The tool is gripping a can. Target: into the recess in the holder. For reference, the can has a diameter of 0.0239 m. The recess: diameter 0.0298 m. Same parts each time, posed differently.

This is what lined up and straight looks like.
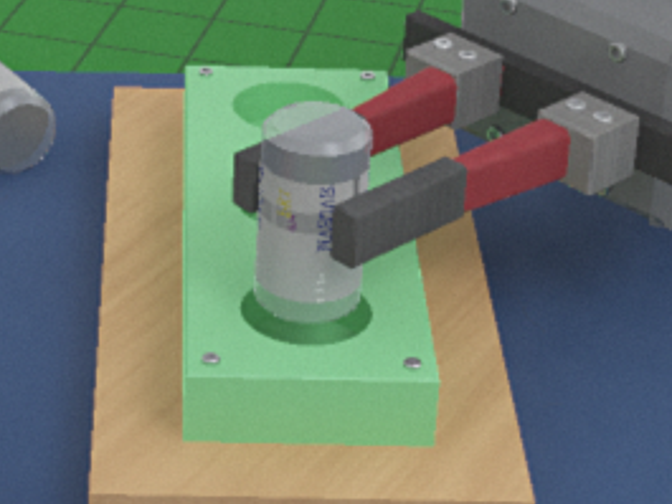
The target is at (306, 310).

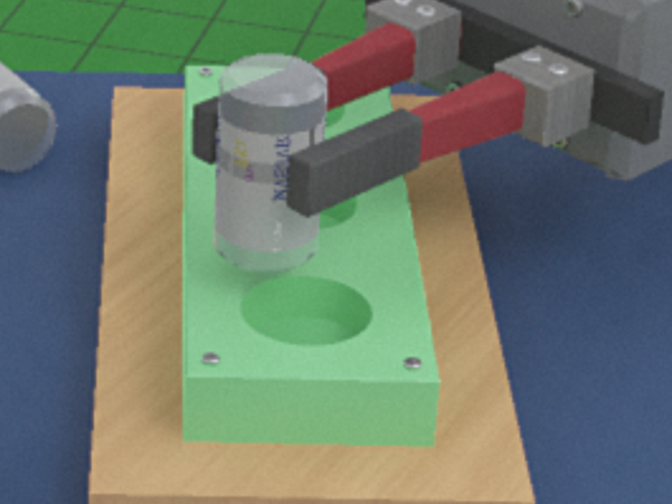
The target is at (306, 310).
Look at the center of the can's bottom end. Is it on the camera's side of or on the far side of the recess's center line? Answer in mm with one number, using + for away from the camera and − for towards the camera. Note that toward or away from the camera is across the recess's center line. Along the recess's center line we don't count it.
11.4

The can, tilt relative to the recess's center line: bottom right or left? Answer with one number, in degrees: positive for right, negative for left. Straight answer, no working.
0

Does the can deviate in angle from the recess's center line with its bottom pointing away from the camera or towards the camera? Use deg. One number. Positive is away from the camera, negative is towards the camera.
0
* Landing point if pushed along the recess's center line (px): (263, 281)

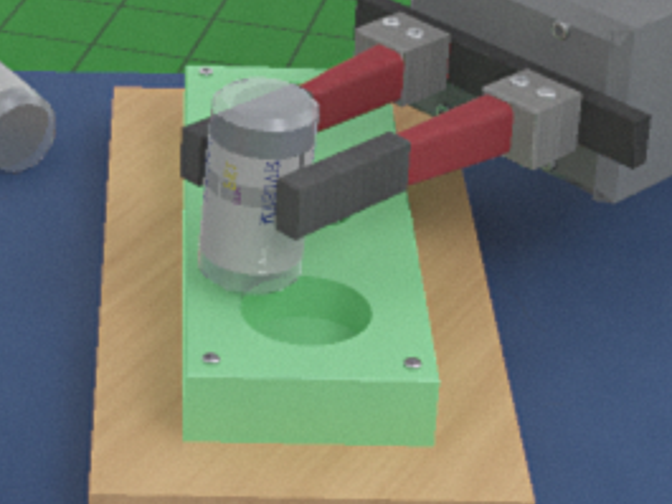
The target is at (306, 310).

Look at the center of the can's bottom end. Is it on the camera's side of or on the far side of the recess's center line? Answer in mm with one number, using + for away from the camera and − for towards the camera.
11.5

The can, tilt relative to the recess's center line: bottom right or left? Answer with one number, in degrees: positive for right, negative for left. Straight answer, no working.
-2

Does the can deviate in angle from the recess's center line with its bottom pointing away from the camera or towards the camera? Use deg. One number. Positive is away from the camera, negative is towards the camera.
1
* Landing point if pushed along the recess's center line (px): (248, 280)

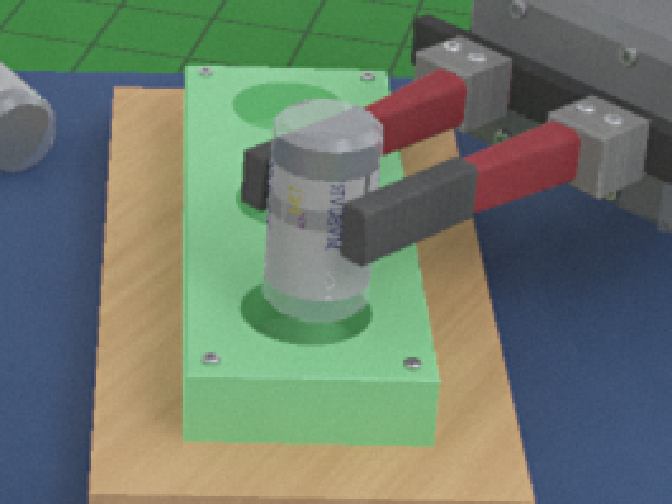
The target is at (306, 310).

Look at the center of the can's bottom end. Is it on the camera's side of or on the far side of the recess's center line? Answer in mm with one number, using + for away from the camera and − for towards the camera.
-2.2

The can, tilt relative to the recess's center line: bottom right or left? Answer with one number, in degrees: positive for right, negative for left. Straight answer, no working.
-1

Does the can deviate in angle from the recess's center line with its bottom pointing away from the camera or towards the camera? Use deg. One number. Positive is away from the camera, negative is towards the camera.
-1
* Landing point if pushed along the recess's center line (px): (313, 315)

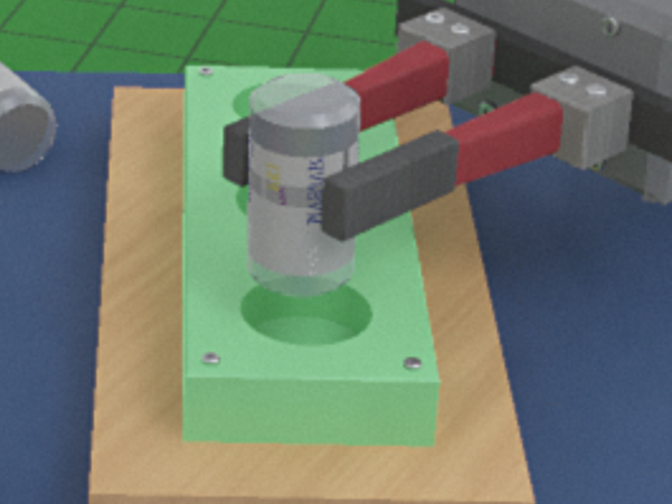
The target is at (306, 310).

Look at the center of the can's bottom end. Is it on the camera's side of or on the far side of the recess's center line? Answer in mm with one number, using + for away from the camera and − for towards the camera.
-1.7

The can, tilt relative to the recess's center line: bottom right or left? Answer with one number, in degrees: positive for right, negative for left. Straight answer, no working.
2

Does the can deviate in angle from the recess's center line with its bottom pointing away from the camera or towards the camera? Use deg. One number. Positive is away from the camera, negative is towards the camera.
1
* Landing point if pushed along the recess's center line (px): (298, 313)

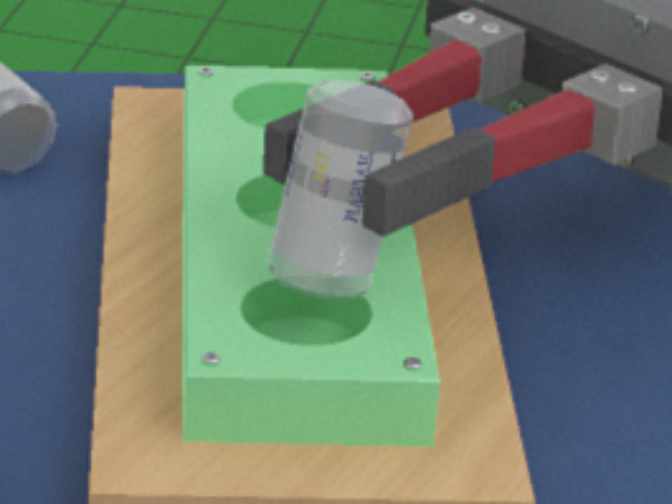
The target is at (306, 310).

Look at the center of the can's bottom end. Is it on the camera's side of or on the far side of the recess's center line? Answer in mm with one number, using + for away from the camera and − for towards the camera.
4.8

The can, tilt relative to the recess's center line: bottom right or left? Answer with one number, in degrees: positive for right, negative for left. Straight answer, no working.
-10

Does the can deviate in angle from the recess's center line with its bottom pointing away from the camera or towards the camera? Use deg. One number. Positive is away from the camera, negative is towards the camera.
-10
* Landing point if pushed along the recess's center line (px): (315, 299)
